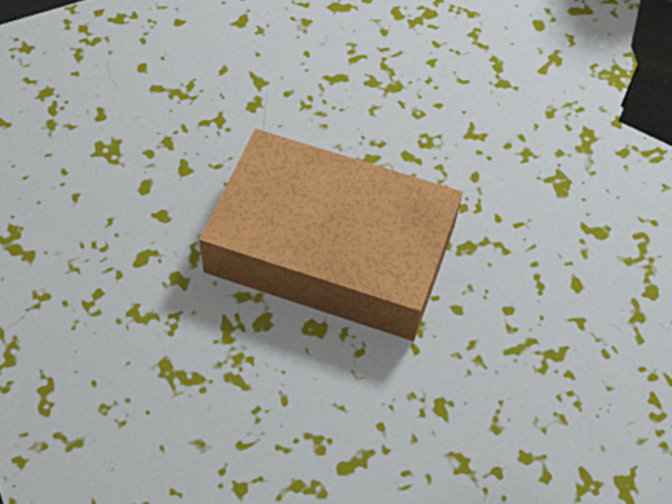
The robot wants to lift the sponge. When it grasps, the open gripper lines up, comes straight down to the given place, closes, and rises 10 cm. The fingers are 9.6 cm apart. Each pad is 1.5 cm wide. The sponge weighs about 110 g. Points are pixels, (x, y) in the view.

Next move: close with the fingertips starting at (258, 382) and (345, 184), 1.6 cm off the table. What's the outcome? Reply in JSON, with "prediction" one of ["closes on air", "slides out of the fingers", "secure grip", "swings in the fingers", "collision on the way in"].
{"prediction": "collision on the way in"}
